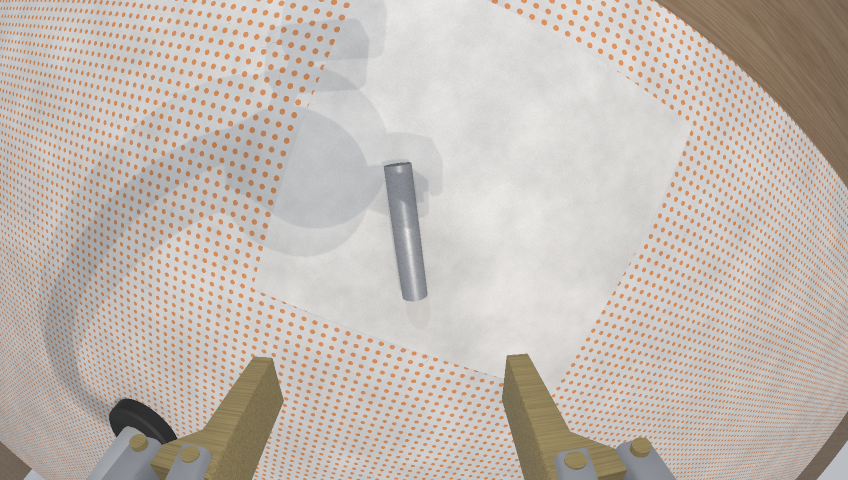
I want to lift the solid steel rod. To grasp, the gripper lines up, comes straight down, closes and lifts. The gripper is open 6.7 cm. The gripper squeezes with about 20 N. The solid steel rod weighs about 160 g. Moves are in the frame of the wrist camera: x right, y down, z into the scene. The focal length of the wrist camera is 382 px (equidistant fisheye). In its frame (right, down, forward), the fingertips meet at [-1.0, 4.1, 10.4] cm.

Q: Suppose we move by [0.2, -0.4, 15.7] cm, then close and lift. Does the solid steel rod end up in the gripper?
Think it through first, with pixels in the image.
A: Open fingertips: [363, 294] and [460, 292]
Their height above the table: 0.6 cm
Way in: clear.
The fingers overlap it by 1.2 cm from their tips.
Width at the pads: 1.7 cm
Once gripped, the pads press on it head-on.
Weight: about 160 g
Center of mass: [406, 233], 4.2 cm horizontally from the middle of where it's gripped
The pads can hold that.
Answer: Yes.

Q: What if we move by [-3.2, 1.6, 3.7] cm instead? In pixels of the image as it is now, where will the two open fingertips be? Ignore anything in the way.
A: [243, 379] and [402, 385]

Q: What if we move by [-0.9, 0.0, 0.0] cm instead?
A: [252, 378] and [473, 381]

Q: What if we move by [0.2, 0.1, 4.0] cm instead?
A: [318, 347] and [487, 344]

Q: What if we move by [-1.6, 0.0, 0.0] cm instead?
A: [233, 375] and [450, 380]

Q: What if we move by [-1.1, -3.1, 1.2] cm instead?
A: [256, 273] and [465, 269]

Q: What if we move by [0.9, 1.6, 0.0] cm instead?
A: [310, 430] and [529, 424]

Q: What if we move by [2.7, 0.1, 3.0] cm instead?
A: [377, 360] and [557, 350]

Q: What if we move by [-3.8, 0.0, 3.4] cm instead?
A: [225, 343] and [385, 347]
